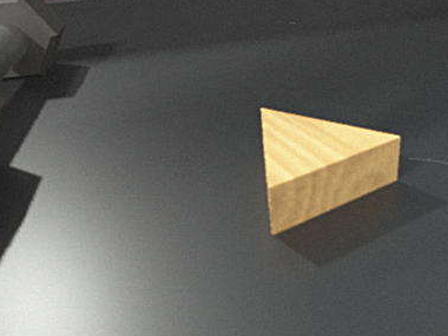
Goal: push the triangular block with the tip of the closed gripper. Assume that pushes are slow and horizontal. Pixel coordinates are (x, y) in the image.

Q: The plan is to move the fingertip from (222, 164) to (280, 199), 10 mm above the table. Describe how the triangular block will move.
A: It slides, and turns counterclockwise by about 25° (seen from above).
